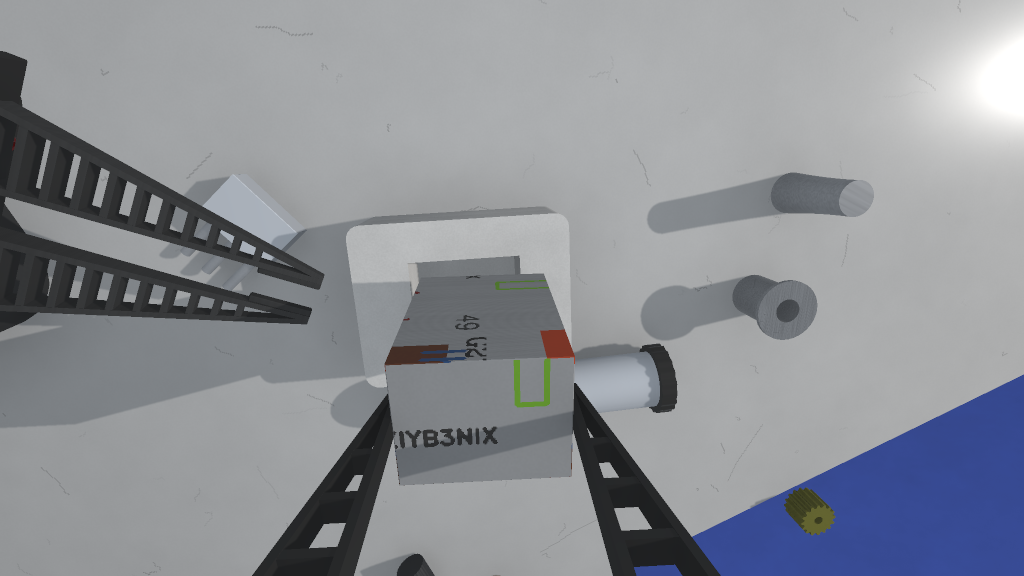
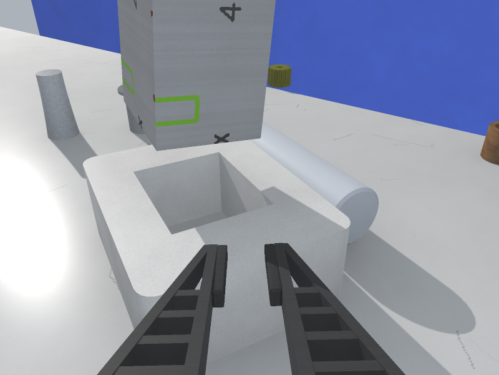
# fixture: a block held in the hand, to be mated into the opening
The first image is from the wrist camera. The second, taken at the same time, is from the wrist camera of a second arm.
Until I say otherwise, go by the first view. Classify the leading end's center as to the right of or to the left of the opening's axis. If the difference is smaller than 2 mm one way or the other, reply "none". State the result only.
Right

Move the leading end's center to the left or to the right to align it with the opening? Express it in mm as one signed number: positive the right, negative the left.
-7.0

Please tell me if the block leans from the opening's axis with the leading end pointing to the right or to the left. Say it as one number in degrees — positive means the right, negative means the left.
2

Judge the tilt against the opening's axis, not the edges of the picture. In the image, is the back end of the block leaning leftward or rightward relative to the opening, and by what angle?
Leftward, 2°

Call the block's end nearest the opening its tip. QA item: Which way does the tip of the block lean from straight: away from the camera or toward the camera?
The tip leans 5° toward the camera.

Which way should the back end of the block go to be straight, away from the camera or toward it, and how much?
Toward the camera, 5 degrees.

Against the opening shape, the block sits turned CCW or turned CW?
CW

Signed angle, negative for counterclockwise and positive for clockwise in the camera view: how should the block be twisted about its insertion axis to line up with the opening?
-2°

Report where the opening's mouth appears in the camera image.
(467, 302)

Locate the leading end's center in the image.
(484, 319)

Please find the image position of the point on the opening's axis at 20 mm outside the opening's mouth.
(466, 316)

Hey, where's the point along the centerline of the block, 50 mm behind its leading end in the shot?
(483, 388)

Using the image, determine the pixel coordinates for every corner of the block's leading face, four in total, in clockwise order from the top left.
(421, 277), (543, 273), (543, 358), (428, 363)

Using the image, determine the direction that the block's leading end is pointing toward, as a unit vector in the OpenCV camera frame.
[-0.05, -0.33, 0.94]

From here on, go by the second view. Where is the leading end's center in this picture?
(188, 118)

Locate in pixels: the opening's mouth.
(199, 186)

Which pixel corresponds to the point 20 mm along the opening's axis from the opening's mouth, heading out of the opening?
(195, 139)

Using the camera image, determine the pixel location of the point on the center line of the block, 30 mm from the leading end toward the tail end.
(189, 34)

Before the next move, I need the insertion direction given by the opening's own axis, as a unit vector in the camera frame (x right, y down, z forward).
[0.00, 0.86, 0.51]

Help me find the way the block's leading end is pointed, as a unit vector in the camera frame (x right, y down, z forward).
[-0.09, 0.86, 0.50]

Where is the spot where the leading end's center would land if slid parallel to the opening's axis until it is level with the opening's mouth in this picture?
(193, 178)

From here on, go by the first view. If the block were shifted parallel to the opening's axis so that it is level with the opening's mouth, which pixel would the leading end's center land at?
(483, 301)

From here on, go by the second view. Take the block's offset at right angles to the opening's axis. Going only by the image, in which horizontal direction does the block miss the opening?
Leftward

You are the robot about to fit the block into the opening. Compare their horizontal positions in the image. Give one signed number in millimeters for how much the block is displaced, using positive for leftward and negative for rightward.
+2.1 mm
